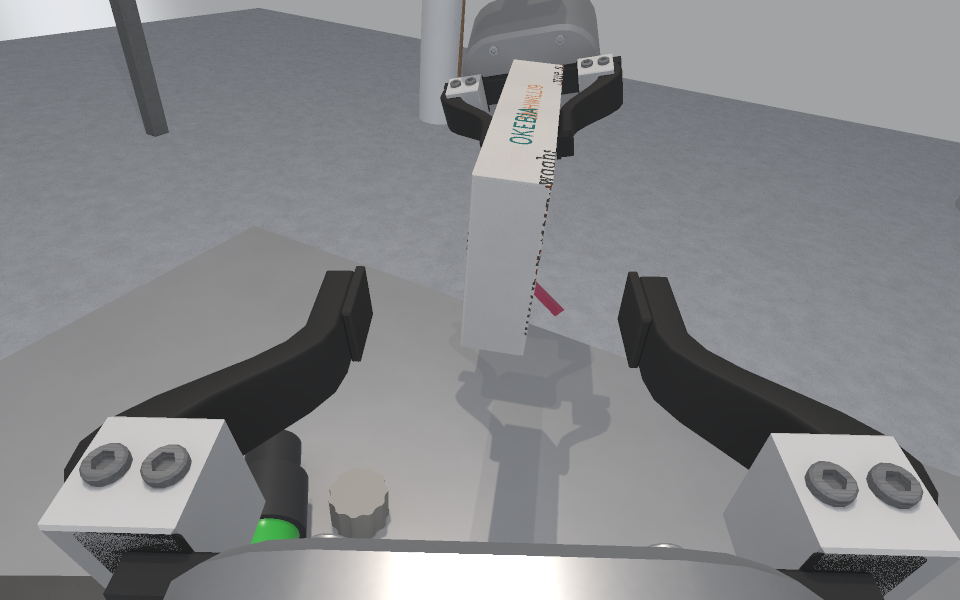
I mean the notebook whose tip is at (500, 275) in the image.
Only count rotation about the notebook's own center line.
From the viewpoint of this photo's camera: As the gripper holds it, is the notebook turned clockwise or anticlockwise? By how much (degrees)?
15 degrees clockwise

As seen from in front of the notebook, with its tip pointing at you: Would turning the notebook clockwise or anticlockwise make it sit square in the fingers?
Anticlockwise

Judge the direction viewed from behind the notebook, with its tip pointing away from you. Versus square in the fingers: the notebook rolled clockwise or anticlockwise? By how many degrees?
15 degrees anticlockwise

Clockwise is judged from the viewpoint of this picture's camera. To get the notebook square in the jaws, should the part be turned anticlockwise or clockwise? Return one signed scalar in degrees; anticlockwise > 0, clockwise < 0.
+15
